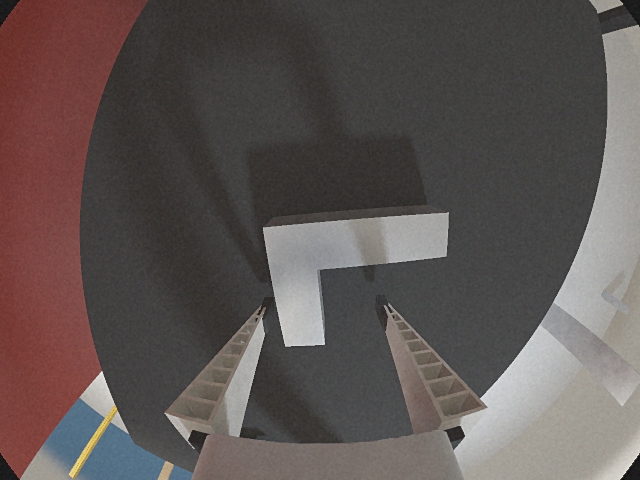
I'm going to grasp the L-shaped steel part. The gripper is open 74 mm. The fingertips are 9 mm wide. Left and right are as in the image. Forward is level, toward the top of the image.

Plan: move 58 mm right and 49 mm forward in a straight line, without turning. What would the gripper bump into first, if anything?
The L-shaped steel part
